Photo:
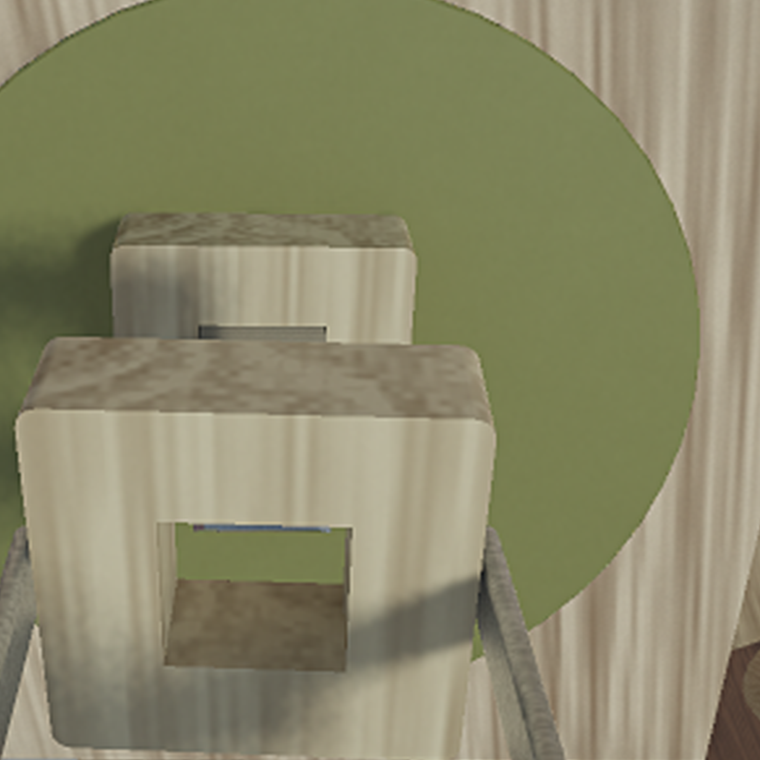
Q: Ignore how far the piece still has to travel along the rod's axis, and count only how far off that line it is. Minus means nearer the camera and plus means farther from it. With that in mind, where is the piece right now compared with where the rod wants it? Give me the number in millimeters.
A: -15.1 mm
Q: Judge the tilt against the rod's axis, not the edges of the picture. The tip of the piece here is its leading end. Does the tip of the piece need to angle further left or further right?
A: Further left
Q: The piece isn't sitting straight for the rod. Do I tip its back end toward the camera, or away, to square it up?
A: Toward
